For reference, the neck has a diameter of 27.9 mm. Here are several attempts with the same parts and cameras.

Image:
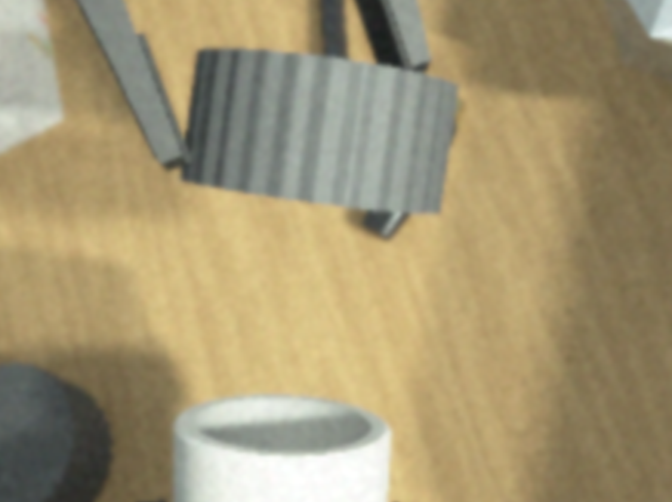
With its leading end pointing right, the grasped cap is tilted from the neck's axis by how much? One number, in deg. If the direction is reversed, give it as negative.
-4.7

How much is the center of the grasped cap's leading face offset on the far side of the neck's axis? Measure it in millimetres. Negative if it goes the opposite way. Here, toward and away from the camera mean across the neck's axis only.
2.2

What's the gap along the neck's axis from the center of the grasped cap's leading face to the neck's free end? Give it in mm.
29.0 mm

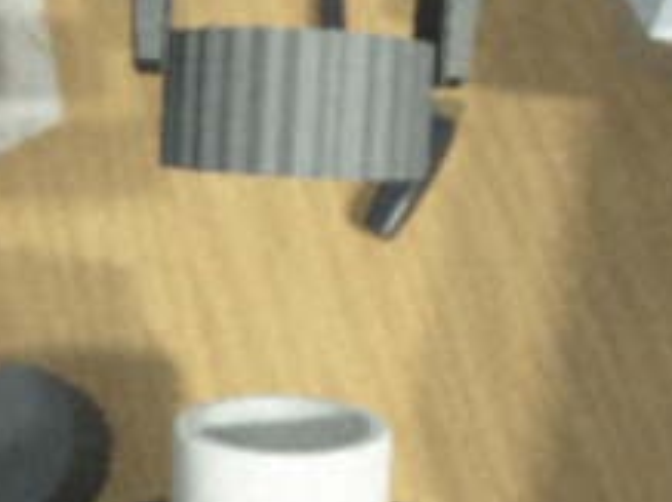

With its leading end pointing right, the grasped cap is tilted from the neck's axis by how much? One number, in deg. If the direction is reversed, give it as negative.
0.0

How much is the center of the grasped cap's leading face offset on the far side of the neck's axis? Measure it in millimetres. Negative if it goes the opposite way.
0.0

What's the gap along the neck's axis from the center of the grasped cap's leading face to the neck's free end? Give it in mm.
32.2 mm

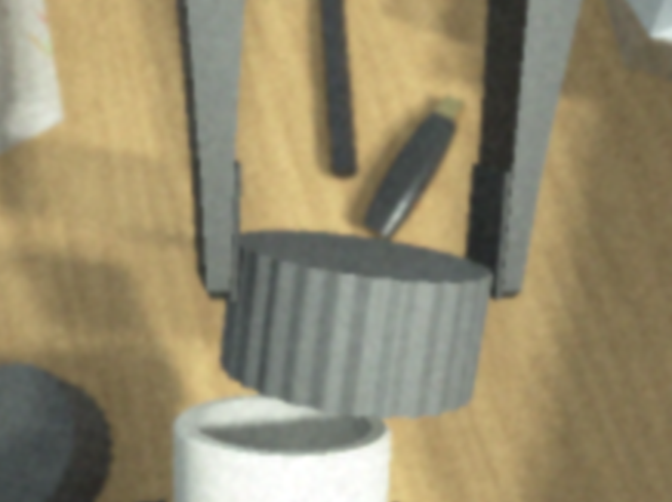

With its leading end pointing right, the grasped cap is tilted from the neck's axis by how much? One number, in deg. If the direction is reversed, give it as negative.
-4.7

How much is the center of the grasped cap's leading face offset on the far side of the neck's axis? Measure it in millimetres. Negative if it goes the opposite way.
2.0

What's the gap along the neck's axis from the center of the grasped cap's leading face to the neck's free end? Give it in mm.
6.1 mm
